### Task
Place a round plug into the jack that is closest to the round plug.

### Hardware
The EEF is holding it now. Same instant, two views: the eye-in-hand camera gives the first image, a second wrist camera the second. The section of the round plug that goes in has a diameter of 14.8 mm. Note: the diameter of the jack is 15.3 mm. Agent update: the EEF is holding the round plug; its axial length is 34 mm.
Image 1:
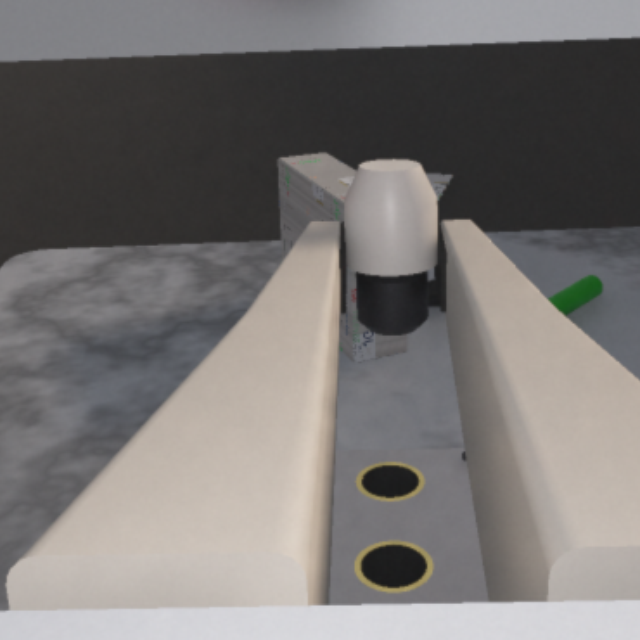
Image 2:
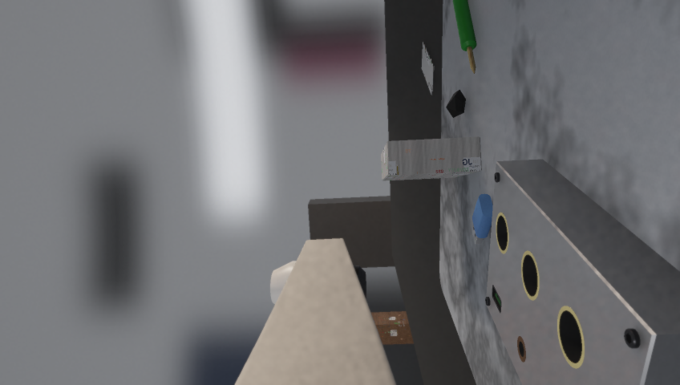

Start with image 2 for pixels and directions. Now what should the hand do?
Tilt the round plug's rear end 4° to the near side, pivoting on its tip. Move the round plug 2 mm toward the top of the picture and 3 mm to the far side. Then push it straight in.
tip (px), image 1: (393, 326)
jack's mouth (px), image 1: (393, 565)
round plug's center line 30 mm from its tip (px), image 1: (390, 185)
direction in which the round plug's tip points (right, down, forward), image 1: [0.02, 0.98, 0.21]
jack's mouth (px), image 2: (529, 275)
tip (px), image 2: (365, 286)
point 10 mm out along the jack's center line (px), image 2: (502, 276)
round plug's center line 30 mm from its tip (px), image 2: (285, 286)
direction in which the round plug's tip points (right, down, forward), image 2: [0.99, -0.03, -0.10]
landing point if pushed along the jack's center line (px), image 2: (533, 279)
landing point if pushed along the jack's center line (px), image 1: (394, 574)
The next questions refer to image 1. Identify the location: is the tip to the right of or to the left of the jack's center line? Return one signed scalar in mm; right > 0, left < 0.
0
